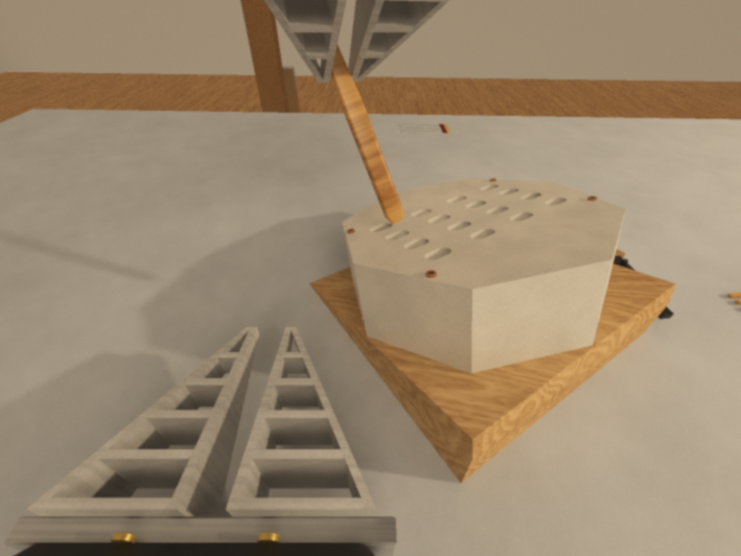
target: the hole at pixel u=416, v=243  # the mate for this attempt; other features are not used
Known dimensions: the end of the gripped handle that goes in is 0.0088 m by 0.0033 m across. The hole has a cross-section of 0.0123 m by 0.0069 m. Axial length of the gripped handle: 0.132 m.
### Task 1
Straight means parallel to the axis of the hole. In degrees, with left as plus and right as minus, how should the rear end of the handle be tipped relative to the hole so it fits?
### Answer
-15°

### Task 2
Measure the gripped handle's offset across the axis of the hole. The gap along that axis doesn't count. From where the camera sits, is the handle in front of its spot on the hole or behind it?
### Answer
behind

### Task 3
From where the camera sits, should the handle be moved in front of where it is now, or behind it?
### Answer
in front

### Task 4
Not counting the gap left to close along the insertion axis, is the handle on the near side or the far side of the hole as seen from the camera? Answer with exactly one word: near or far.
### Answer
far

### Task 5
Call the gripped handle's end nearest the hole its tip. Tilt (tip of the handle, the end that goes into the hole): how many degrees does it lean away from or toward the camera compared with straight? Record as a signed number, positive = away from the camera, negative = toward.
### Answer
-11°

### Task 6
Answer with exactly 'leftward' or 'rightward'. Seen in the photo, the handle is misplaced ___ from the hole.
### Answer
leftward

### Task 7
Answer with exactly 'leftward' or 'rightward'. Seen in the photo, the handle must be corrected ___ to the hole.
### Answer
rightward
